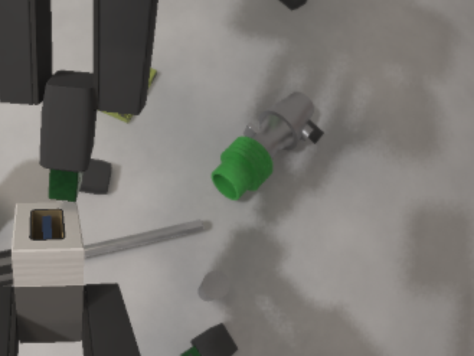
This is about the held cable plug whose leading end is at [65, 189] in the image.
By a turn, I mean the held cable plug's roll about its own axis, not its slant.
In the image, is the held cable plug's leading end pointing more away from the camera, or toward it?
away
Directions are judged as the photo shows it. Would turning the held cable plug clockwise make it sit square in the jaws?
yes
